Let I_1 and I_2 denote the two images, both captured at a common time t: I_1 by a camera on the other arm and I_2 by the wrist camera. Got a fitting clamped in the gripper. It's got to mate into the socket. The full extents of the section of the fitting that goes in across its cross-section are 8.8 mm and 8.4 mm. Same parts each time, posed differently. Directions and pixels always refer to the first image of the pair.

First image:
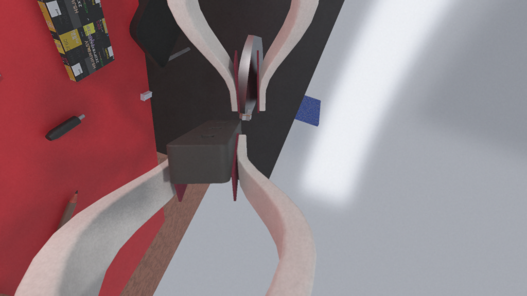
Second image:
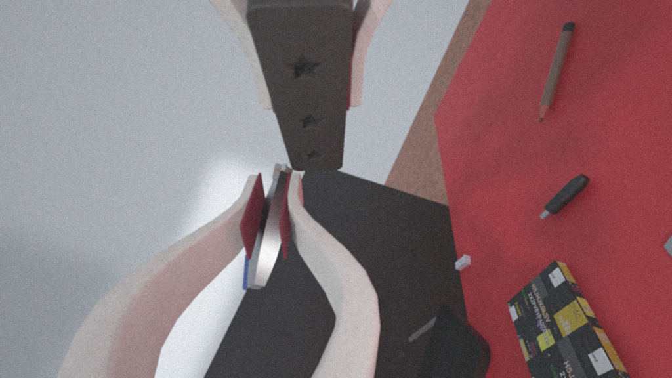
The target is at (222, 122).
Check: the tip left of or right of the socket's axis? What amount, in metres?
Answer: 0.0159 m right

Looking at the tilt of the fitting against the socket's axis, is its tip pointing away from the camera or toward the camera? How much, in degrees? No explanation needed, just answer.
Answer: 9° away

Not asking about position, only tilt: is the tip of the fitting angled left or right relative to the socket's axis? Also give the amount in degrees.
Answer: 8° left

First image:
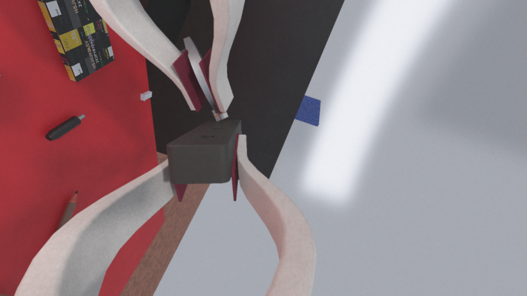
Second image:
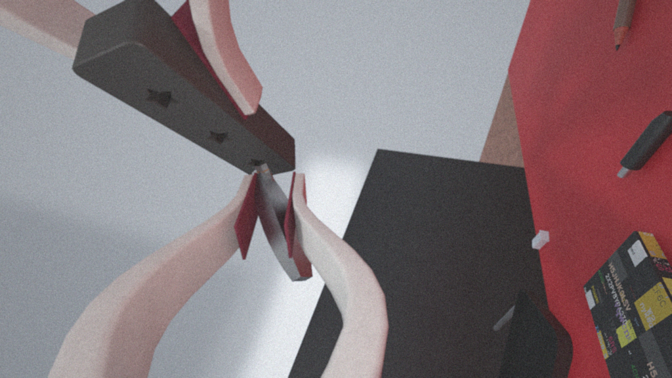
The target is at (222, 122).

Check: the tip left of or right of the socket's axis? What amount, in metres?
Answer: 0.0001 m right

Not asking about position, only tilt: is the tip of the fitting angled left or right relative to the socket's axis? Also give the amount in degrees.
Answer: 21° right

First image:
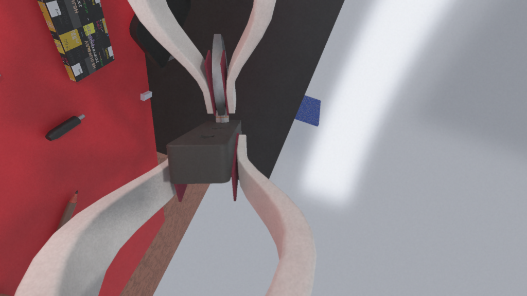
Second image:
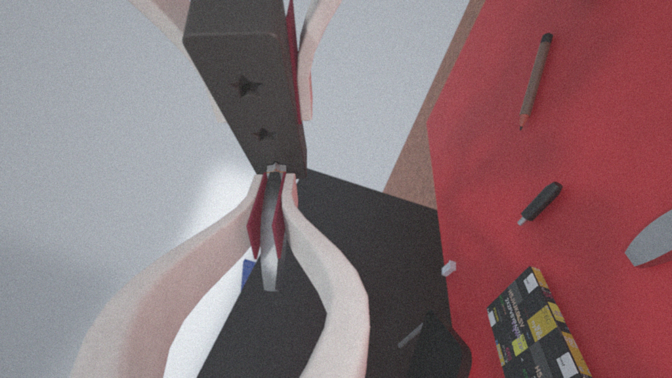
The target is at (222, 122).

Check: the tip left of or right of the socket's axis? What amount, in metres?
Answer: 0.0000 m

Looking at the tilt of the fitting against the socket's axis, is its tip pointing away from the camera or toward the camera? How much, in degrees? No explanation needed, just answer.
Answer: 0°

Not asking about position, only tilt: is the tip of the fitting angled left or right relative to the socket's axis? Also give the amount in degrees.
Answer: 0°

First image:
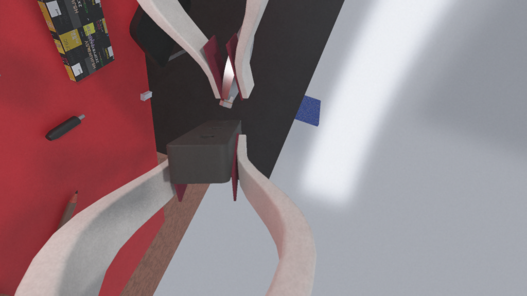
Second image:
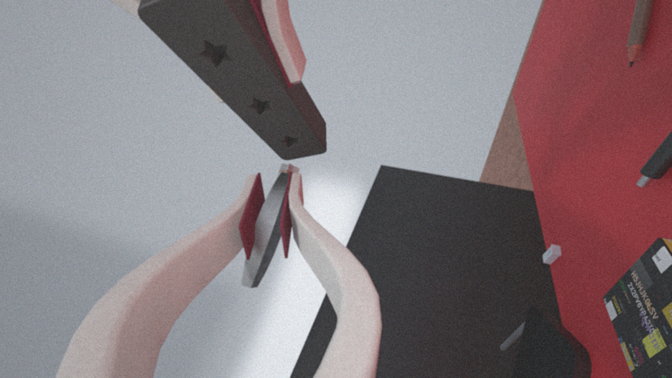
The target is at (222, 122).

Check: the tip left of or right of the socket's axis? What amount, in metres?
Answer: 0.0024 m right

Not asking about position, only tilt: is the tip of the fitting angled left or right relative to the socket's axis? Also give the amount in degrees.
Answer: 19° left
